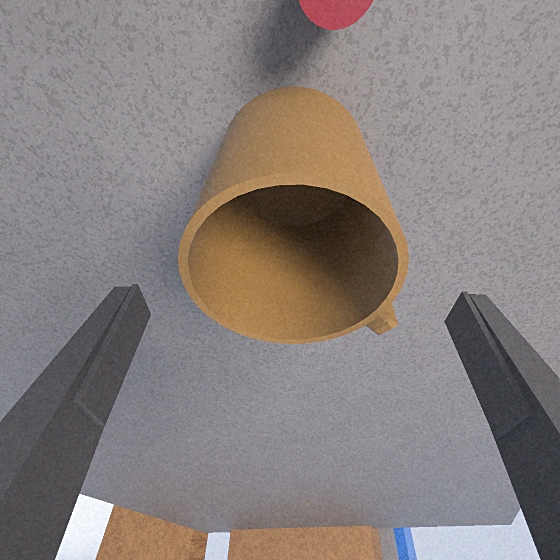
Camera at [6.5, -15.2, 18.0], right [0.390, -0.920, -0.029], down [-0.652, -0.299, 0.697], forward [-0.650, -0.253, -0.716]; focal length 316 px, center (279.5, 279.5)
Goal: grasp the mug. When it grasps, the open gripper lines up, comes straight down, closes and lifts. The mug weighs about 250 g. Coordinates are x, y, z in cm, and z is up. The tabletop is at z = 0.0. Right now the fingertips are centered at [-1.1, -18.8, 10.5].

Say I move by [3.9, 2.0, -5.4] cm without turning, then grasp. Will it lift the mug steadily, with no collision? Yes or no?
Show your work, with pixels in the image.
Open fingertips: [151, 120] and [436, 123]
Their height above the table: 5.2 cm
Way in: clear.
The fingers overlap it by 4.3 cm from their tips.
They meet a corner or a slope.
That's too steep for friction to hold.
Answer: No

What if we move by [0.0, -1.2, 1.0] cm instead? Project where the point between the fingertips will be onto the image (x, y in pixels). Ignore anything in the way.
[329, 335]

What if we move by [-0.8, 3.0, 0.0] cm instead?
[208, 294]

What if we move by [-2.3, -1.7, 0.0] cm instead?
[311, 347]

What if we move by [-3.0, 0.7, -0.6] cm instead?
[253, 330]

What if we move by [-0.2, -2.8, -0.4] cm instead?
[359, 318]

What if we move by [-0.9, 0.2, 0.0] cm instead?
[281, 316]

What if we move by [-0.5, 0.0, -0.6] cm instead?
[291, 298]

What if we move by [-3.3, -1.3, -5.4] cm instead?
[292, 273]
